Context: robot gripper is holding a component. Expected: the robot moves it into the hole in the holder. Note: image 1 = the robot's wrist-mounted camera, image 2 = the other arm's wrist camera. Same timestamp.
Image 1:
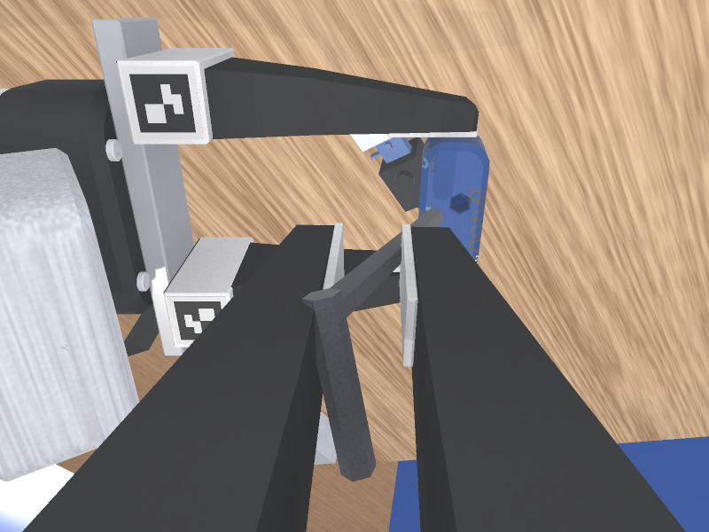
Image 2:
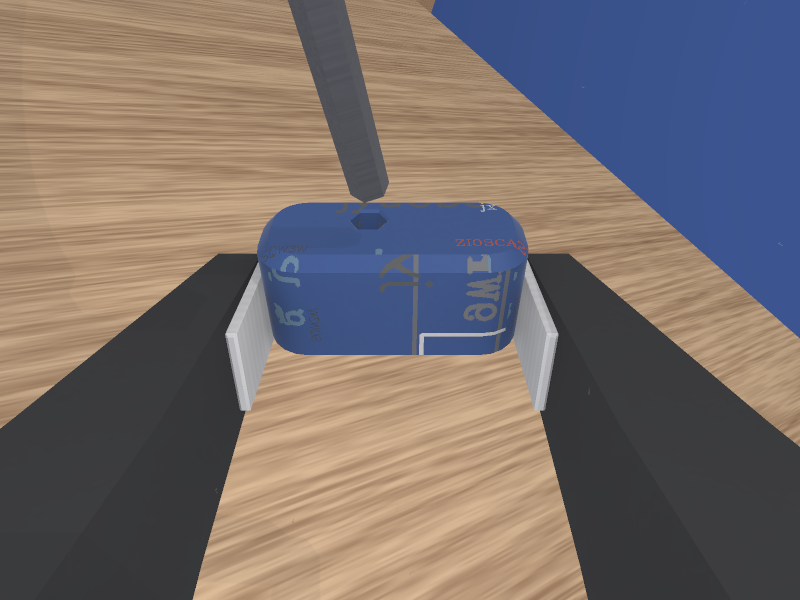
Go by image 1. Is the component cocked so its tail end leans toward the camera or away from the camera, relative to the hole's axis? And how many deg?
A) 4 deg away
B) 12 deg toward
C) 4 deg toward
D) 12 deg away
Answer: B

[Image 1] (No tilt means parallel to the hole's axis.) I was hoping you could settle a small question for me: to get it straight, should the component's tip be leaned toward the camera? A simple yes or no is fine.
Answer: Yes

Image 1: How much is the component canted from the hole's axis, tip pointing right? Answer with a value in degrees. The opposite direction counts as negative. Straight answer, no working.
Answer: 11

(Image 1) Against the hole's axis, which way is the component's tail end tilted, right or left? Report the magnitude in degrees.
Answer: left, 11 deg

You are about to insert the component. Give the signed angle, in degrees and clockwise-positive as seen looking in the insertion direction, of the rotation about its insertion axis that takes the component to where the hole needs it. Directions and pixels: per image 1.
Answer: +14°
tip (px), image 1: [433, 217]
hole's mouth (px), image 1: [460, 203]
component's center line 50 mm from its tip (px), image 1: [360, 282]
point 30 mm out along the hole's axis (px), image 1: [467, 258]
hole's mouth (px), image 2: [368, 219]
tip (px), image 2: [370, 190]
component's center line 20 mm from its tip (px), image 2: [323, 23]
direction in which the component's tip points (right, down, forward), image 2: [0.17, 0.60, 0.78]
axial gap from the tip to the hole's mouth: 0.78 cm
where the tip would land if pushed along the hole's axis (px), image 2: [372, 245]
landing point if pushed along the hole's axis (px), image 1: [433, 205]

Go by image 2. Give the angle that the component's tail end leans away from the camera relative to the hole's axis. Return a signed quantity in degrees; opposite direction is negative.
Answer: -12

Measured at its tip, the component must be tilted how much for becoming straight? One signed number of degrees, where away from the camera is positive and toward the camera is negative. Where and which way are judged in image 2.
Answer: -12°
